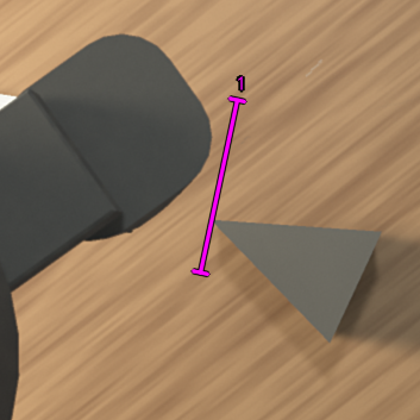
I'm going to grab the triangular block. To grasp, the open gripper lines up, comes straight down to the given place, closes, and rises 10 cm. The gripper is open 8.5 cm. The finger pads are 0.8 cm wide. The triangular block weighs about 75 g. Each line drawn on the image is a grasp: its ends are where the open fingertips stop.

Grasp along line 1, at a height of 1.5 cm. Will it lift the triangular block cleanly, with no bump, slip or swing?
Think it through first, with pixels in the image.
Open fingertips: (200, 272) and (237, 100)
Way in: clear.
The fingers overlap it by 2.7 cm from their tips.
They only catch its edge, so the first finger pushes it aside.
Answer: No
